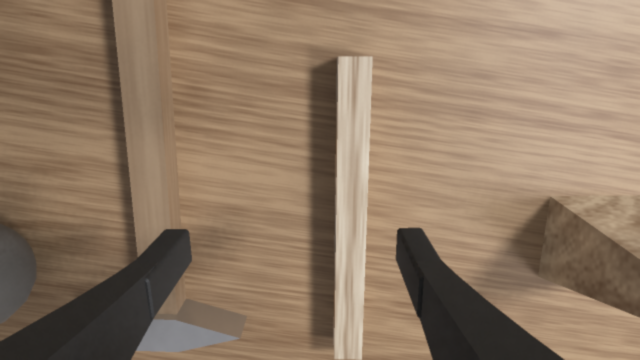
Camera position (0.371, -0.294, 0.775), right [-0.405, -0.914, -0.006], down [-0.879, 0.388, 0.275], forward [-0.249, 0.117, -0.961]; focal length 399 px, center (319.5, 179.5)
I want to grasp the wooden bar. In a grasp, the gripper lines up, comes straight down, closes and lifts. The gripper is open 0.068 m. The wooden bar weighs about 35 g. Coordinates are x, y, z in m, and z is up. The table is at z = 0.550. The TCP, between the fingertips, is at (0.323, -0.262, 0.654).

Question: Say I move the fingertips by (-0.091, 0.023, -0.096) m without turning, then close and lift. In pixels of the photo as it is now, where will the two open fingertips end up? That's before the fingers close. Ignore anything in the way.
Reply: (277, 315) and (386, 315)

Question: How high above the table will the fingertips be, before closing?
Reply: 0.008 m

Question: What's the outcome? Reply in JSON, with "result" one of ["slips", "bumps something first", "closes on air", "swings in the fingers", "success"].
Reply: {"result": "success"}

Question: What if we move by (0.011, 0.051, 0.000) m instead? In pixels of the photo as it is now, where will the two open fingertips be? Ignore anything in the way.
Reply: (42, 273) and (242, 272)
